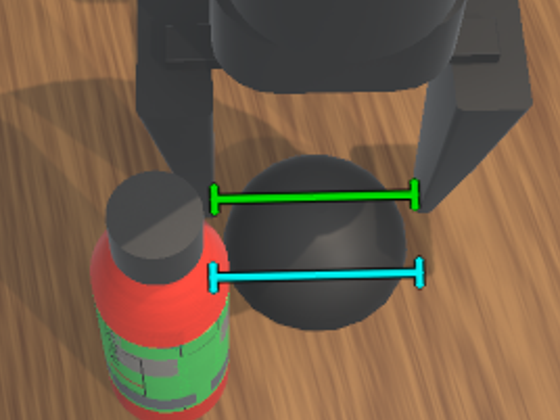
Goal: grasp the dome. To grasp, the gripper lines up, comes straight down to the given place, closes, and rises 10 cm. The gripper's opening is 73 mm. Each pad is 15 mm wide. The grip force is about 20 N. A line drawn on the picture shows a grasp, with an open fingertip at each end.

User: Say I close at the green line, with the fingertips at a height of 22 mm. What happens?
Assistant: It slips out of the fingers as they lift.
